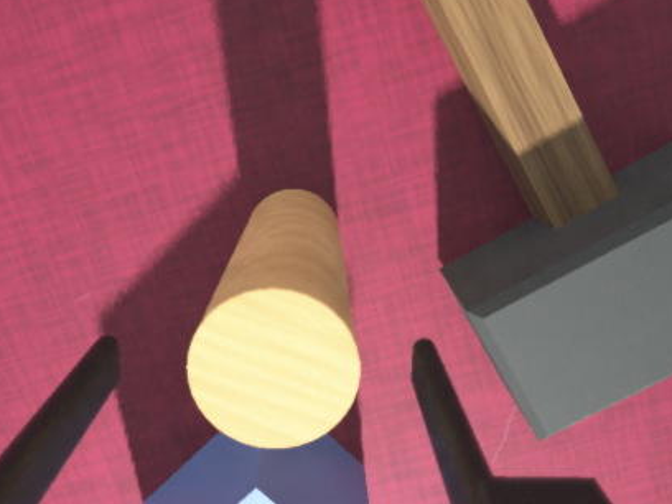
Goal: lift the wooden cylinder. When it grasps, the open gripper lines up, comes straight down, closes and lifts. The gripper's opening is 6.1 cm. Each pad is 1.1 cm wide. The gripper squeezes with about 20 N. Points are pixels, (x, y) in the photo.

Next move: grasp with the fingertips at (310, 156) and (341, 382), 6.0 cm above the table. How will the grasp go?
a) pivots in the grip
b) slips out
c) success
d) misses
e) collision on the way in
c
